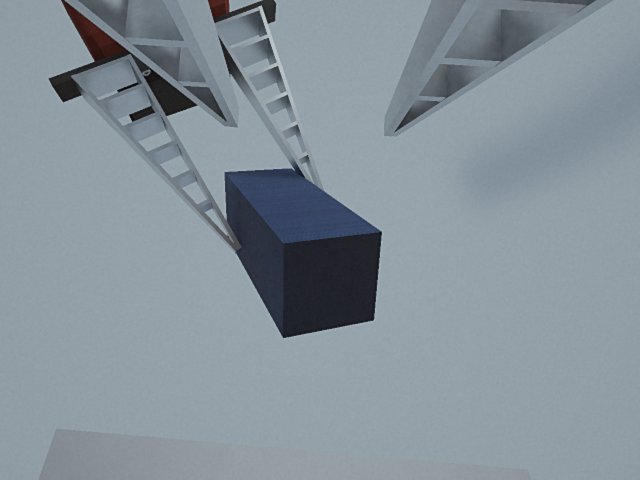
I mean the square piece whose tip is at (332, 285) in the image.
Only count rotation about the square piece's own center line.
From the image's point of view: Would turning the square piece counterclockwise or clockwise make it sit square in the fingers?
Counterclockwise

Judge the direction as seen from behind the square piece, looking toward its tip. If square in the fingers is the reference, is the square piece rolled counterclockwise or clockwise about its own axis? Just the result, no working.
Counterclockwise

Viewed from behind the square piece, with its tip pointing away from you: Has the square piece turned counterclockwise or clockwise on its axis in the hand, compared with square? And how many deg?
21° counterclockwise

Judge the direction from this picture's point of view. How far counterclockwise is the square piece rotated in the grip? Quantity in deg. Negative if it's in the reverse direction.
-21
